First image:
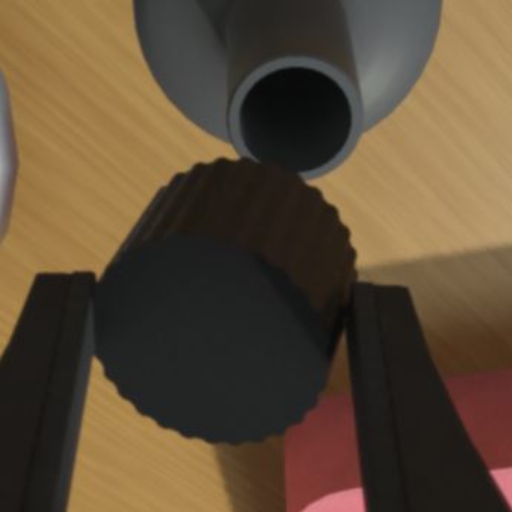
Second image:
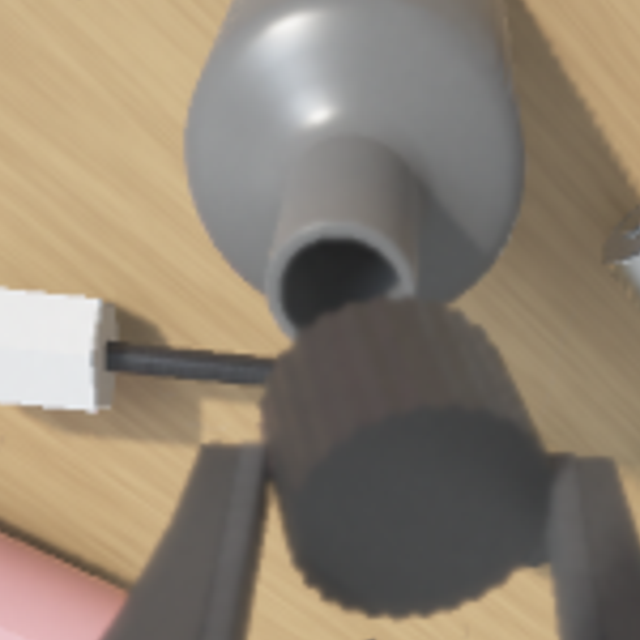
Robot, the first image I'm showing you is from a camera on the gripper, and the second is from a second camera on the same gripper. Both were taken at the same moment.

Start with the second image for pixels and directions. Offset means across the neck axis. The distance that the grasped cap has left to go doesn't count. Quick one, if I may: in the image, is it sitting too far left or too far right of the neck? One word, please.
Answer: right
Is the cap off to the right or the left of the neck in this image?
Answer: The right
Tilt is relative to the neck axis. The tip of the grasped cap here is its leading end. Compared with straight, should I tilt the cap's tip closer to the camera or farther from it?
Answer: Farther from the camera.
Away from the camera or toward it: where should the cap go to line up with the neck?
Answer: Away from it
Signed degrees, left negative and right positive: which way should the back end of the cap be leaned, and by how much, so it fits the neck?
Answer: -14.0°
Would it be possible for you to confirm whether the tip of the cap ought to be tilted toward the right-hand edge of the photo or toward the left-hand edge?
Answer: It ought to be tilted toward the right-hand edge.
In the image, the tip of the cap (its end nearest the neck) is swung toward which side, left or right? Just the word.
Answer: left
